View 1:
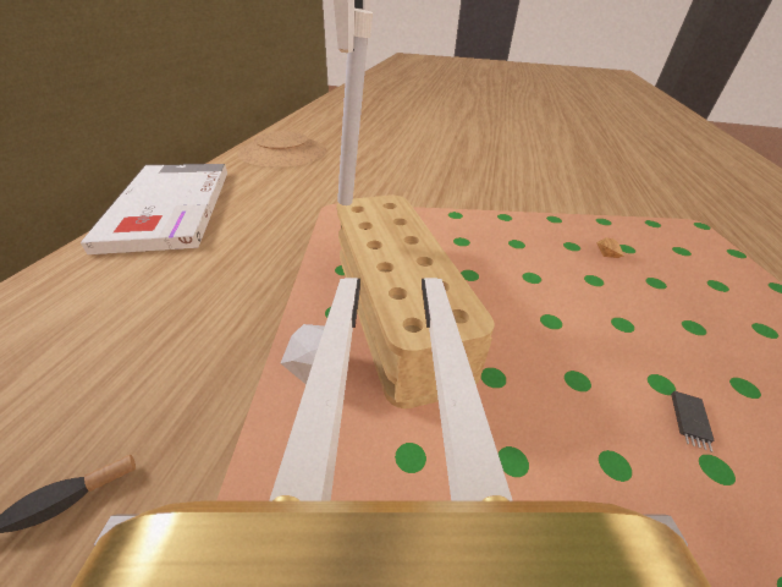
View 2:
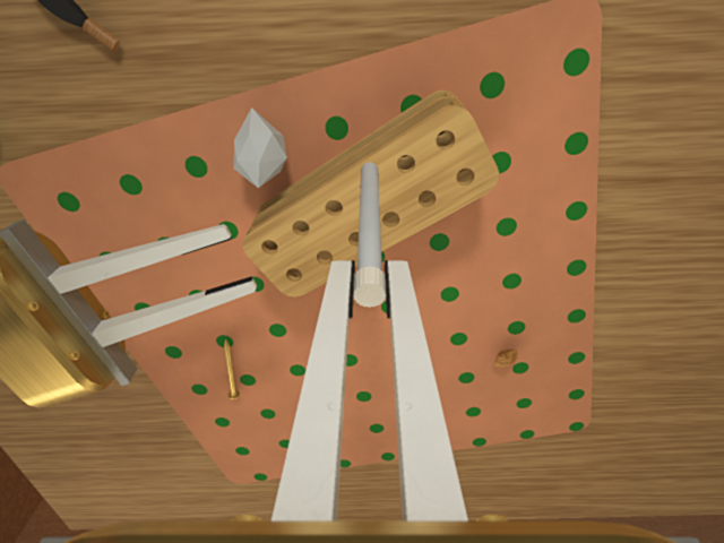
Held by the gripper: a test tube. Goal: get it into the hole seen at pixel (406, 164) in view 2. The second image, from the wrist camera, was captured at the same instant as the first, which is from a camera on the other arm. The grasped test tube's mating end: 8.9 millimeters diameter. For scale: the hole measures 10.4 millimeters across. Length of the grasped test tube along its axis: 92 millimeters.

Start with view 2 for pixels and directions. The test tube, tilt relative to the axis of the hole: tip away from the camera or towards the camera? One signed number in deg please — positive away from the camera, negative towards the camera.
-7
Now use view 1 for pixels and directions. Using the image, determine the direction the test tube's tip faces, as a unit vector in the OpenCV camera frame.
[-0.15, 0.73, 0.66]
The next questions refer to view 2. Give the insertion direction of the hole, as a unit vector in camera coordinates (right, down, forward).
[0.00, -0.55, 0.83]
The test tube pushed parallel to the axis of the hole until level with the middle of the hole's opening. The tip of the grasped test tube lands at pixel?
(369, 153)
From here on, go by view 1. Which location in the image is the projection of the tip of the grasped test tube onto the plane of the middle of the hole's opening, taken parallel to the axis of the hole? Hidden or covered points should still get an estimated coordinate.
(346, 239)
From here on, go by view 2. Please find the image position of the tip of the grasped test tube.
(369, 169)
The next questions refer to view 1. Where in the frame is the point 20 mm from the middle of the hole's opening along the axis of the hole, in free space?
(365, 198)
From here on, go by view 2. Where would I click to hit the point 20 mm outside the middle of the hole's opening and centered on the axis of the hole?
(408, 176)
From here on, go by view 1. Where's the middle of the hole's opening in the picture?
(365, 225)
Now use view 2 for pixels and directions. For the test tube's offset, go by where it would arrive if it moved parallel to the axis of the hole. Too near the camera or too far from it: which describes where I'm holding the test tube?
Too near the camera.
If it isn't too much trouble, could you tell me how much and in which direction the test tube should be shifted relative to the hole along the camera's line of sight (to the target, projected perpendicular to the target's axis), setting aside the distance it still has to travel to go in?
8.4 mm away from the camera
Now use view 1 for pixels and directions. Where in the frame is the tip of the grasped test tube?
(345, 202)
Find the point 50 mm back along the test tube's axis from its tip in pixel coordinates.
(352, 114)
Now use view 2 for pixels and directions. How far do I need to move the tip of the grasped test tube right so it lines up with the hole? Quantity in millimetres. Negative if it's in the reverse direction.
19.3
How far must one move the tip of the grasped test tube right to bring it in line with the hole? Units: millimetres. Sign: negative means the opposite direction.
19.3
